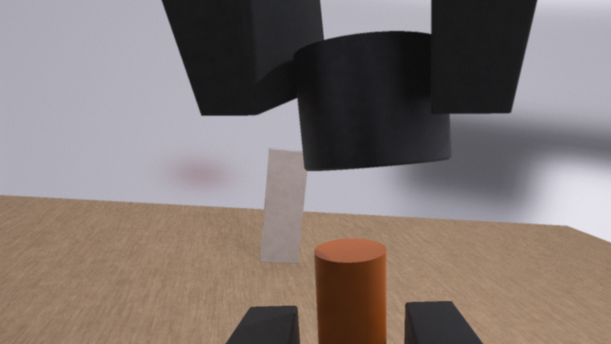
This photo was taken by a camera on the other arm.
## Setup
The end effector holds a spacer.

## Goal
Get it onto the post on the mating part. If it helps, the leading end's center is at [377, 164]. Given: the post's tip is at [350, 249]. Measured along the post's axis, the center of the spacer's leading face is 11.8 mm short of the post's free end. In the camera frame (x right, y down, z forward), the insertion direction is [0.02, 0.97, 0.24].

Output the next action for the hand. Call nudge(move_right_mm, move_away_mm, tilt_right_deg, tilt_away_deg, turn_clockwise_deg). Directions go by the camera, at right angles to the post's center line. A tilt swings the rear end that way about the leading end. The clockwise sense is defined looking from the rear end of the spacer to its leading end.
nudge(-3.9, 0.2, 4, -6, 0)
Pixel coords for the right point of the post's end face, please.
[386, 248]
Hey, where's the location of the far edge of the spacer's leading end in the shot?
[376, 162]
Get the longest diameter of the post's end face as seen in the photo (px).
72
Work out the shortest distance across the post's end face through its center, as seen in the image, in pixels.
24
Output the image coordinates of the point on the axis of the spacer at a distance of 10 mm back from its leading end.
[371, 86]
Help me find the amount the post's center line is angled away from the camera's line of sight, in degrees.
71
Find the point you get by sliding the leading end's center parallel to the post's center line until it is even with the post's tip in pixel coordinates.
[378, 249]
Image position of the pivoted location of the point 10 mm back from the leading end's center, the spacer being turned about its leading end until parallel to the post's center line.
[377, 85]
